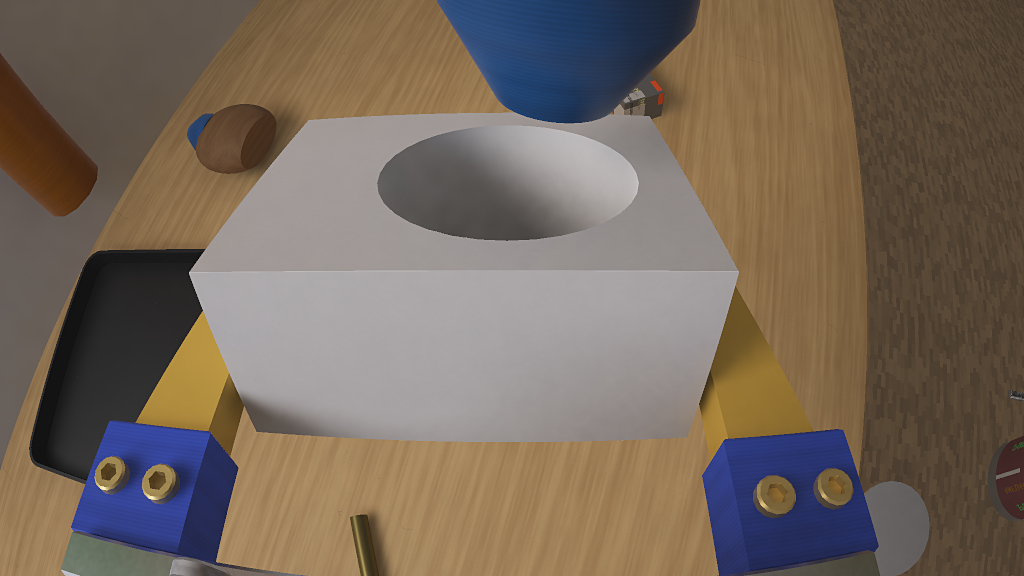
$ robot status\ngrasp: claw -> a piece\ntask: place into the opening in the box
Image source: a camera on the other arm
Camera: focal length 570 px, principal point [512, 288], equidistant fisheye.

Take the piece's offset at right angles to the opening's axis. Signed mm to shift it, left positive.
6 mm
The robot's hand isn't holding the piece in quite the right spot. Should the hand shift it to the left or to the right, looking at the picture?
It should shift it to the left.
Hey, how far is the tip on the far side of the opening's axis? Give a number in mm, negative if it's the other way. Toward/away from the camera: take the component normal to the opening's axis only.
3
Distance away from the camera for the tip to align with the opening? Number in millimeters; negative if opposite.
-3
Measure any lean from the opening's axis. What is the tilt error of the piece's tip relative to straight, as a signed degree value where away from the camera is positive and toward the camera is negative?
+9°
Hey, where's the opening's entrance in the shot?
[507, 171]
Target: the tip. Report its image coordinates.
[555, 93]
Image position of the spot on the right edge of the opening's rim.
[636, 175]
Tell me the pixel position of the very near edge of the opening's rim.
[501, 240]
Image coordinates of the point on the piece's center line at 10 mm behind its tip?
[563, 23]
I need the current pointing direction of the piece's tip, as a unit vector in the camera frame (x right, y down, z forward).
[-0.06, 0.70, 0.71]
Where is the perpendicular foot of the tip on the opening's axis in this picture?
[507, 99]
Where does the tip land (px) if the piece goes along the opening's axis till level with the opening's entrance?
[553, 163]
